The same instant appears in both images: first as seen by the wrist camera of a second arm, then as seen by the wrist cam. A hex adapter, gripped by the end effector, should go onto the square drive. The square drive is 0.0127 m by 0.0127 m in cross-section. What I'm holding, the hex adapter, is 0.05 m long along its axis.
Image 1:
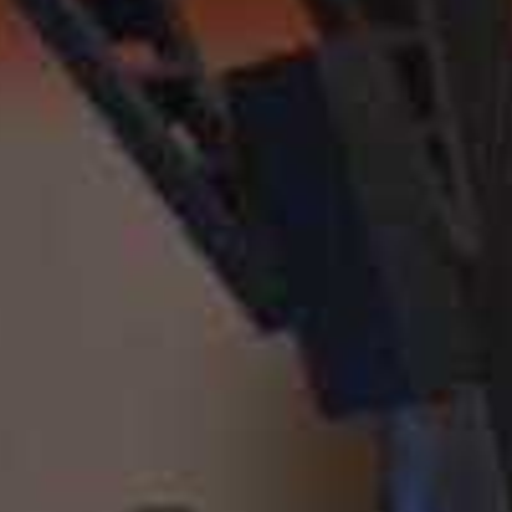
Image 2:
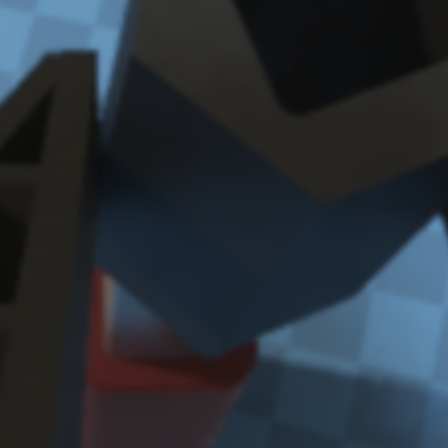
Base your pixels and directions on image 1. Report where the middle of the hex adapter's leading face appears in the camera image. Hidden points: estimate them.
(398, 391)

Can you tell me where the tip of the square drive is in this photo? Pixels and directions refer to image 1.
(423, 396)

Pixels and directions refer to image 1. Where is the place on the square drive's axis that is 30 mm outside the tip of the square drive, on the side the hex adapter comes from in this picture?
(374, 191)

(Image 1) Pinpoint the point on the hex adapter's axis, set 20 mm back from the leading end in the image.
(358, 256)

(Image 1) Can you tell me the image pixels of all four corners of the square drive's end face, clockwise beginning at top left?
(366, 405), (446, 381), (480, 387), (397, 413)

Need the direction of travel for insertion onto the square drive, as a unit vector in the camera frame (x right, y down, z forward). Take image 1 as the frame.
[0.22, 0.97, 0.09]

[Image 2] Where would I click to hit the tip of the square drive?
(190, 183)

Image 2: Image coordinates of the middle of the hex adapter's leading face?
(226, 197)

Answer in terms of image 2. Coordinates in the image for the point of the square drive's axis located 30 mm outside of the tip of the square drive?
(218, 63)

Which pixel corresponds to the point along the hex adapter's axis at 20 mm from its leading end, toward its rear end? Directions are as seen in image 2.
(263, 127)

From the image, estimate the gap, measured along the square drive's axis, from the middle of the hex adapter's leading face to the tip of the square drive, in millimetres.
1.6 mm

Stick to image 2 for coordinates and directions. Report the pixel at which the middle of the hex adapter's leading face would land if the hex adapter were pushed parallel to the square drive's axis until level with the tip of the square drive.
(225, 202)

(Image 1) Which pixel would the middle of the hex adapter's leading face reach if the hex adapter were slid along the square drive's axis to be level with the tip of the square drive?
(400, 401)

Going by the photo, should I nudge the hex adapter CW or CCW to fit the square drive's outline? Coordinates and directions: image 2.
Nudge it 21° CW.

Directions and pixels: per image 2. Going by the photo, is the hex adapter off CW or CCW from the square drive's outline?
It's off 21° CCW.

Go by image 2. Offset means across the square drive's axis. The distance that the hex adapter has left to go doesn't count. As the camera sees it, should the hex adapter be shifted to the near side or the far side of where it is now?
the far side

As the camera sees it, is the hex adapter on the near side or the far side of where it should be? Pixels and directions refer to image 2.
the near side

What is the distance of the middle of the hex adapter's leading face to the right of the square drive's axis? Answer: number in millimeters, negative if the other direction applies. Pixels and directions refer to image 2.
3.2

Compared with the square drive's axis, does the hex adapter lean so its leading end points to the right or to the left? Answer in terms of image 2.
Left

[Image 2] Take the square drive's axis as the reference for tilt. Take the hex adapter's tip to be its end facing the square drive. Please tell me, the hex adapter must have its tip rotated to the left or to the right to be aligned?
To the right.

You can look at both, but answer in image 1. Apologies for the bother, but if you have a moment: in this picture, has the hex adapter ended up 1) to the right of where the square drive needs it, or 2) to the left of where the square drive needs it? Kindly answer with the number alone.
2
